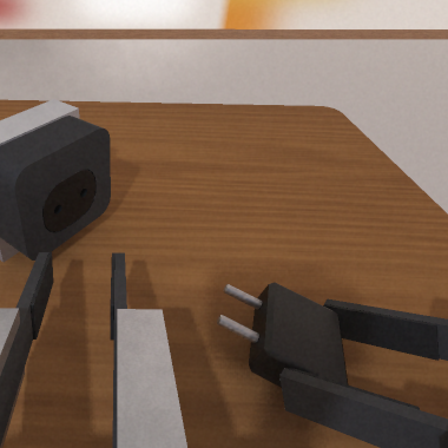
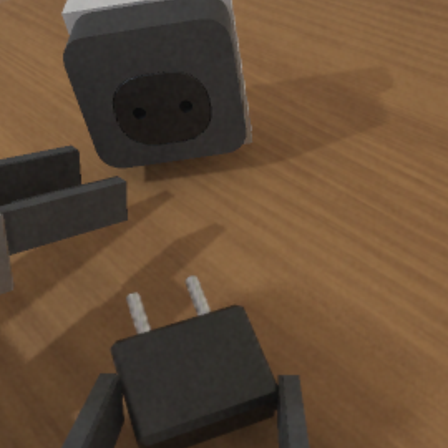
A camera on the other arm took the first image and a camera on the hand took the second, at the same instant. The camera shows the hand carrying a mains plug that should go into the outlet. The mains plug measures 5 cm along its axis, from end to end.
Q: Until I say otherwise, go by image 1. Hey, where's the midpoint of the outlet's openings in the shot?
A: x=71, y=200
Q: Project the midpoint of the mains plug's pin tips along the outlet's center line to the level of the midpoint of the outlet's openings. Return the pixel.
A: x=74, y=217
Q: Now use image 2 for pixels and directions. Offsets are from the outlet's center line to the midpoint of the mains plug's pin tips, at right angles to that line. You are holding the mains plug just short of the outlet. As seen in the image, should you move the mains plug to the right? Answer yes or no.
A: No
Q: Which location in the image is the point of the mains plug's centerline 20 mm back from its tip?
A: x=181, y=340
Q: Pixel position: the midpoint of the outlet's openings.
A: x=162, y=110
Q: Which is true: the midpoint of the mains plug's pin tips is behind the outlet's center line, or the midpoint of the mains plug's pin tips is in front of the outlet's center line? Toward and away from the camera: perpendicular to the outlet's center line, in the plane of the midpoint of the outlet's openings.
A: Behind
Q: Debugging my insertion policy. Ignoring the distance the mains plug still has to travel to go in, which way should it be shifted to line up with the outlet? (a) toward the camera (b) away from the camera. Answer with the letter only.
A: a
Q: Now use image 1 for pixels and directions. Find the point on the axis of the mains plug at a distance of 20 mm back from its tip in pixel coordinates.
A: x=265, y=324
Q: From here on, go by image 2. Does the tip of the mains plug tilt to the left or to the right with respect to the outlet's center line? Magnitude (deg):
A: 20 degrees left
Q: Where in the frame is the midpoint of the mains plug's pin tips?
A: x=162, y=287
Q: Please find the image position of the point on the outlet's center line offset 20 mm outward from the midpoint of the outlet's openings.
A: x=160, y=136
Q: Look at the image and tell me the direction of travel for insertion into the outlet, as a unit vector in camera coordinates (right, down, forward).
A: [-0.06, -0.71, 0.70]
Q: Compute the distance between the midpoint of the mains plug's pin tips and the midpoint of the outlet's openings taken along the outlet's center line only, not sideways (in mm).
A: 89.1
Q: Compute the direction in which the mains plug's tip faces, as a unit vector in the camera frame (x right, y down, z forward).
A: [-0.36, -0.80, 0.48]
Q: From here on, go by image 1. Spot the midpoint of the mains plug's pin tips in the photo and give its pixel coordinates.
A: x=221, y=302
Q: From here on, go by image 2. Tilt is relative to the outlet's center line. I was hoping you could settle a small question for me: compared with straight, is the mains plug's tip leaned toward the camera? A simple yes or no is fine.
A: Yes
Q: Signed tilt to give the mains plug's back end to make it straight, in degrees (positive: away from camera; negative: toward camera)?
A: -10°
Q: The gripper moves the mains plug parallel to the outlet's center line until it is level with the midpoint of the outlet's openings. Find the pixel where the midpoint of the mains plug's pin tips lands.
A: x=172, y=135
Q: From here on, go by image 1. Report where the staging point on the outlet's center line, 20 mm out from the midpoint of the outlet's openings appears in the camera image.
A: x=99, y=216
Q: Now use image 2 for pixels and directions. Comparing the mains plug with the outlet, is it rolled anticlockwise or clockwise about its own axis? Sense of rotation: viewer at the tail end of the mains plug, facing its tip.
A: Clockwise
